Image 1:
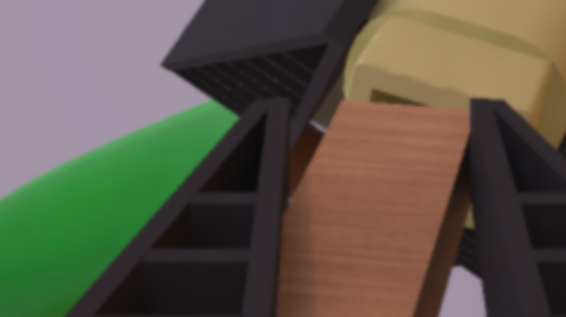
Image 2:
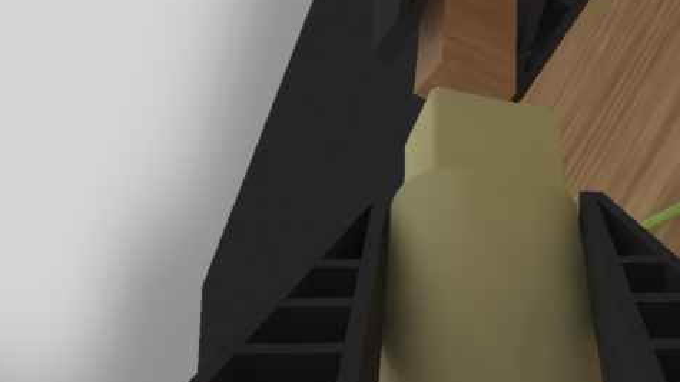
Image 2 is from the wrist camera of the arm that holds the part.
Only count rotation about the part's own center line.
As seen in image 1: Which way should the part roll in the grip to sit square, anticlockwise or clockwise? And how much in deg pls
18° clockwise
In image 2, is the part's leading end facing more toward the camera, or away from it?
Away
